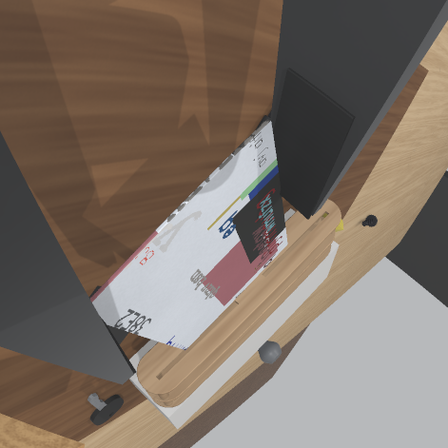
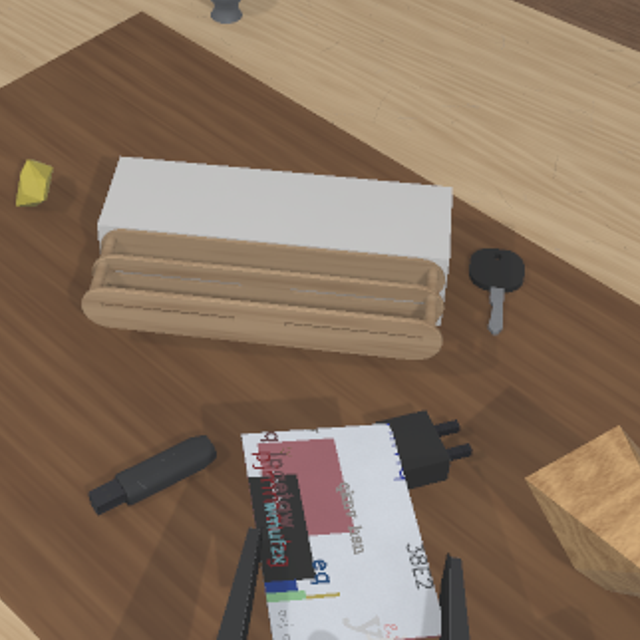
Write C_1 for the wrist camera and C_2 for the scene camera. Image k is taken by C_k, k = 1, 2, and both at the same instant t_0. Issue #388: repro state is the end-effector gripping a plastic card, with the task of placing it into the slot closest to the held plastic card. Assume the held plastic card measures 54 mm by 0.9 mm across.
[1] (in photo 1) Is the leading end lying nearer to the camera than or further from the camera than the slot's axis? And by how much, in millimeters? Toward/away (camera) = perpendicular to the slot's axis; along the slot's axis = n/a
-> nearer, 7.4 mm

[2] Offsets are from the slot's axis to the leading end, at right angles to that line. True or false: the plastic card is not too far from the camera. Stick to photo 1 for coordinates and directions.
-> True

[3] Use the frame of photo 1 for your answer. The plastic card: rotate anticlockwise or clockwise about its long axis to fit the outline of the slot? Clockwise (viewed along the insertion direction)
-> anticlockwise

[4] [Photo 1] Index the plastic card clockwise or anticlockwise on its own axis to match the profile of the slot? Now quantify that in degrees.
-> anticlockwise, 2 deg

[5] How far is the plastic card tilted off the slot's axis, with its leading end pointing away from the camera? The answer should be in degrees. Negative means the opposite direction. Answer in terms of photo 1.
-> 12

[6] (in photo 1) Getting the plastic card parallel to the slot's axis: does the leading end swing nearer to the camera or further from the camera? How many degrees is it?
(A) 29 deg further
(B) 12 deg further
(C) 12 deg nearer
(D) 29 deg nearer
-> C

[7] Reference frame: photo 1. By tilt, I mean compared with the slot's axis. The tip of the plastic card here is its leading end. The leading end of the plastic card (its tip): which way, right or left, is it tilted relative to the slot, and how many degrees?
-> Right, 10°

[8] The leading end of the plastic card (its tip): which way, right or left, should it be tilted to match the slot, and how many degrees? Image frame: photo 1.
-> Left, 10°
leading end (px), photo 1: (236, 296)
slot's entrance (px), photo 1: (198, 339)
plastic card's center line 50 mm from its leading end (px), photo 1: (210, 261)
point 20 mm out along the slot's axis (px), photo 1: (195, 325)
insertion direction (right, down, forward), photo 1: [0.08, 0.43, 0.90]
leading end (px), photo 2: (316, 429)
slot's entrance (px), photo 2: (353, 331)
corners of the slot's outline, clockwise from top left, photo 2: (284, 322), (422, 337), (422, 341), (284, 326)
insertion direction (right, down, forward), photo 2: [0.14, -0.65, 0.75]
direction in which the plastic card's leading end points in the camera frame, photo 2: [-0.12, -0.61, 0.79]
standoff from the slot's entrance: 63.6 mm
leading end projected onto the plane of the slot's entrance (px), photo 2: (332, 300)
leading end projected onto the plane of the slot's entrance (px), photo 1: (235, 349)

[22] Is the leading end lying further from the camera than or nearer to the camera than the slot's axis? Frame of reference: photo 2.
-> nearer

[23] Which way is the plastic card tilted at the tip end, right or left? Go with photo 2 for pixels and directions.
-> Left

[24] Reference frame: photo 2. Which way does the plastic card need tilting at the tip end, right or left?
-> Right
